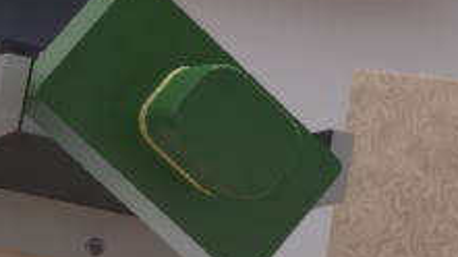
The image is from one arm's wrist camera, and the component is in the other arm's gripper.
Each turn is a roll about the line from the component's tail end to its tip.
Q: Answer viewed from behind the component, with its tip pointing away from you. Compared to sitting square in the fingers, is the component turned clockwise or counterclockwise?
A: counterclockwise

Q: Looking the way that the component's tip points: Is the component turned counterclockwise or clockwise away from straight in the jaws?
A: counterclockwise

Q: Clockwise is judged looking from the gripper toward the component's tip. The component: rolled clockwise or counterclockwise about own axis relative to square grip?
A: counterclockwise

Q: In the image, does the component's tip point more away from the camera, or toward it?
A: toward
